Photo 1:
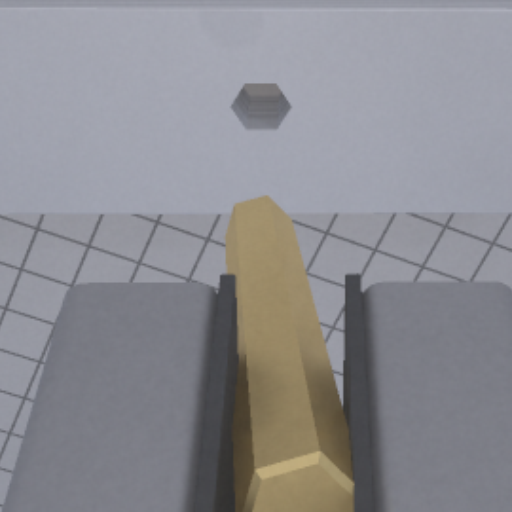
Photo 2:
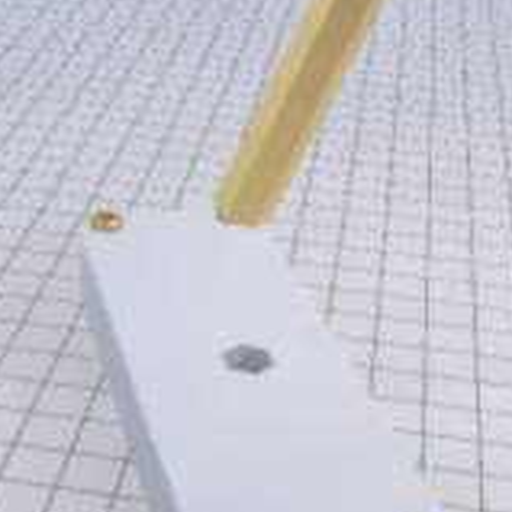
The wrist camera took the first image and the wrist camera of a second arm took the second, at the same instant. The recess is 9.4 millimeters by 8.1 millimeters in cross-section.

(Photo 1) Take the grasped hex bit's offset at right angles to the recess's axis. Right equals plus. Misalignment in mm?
0.9 mm

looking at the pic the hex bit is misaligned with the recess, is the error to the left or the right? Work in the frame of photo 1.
to the right

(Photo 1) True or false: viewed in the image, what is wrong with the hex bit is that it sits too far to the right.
True

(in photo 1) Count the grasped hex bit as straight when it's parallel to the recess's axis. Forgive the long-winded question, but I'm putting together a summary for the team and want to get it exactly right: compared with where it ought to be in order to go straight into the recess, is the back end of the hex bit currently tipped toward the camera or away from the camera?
Toward

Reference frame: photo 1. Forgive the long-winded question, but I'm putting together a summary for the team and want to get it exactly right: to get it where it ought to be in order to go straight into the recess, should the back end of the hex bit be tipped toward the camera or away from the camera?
Away

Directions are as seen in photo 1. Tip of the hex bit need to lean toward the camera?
Yes

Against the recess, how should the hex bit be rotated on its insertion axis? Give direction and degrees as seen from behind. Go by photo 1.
Clockwise 13°

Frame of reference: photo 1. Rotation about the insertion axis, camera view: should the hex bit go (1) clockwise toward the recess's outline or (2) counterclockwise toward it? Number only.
1

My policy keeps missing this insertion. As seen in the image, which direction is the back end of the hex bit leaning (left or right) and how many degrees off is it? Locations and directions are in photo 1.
Right, 3 degrees

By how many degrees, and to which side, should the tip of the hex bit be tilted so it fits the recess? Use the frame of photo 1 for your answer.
3° to the right

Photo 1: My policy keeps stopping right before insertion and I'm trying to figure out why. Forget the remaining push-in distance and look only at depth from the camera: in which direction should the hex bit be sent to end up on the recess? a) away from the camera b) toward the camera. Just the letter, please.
b

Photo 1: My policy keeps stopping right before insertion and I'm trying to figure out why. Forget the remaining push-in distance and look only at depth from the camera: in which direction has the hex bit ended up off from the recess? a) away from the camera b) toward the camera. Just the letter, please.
a

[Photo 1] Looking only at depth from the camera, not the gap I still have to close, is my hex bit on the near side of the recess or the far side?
It's on the far side.
